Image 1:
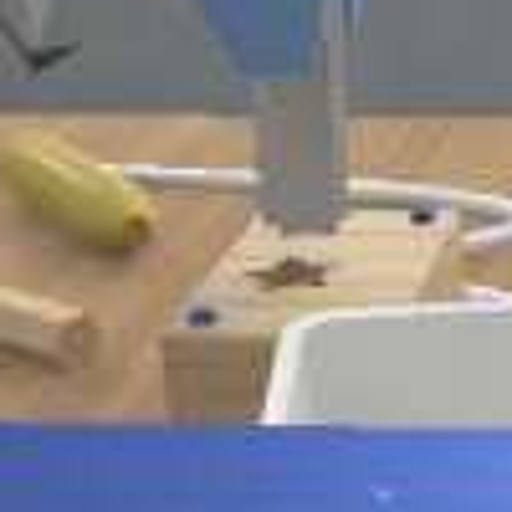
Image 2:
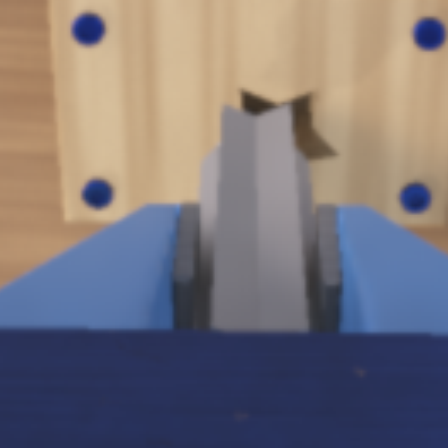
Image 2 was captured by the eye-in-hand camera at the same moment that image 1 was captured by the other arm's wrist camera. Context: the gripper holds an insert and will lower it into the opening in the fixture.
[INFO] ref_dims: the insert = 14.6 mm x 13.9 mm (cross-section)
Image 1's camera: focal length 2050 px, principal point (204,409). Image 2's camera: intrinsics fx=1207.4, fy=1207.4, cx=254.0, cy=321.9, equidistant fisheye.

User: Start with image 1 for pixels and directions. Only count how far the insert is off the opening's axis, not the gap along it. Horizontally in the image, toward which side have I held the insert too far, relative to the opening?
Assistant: The right.
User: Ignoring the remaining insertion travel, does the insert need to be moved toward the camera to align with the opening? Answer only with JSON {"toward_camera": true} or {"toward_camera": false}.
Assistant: {"toward_camera": true}
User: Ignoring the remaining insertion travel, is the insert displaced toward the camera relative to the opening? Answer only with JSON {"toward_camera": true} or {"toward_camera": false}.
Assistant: {"toward_camera": false}
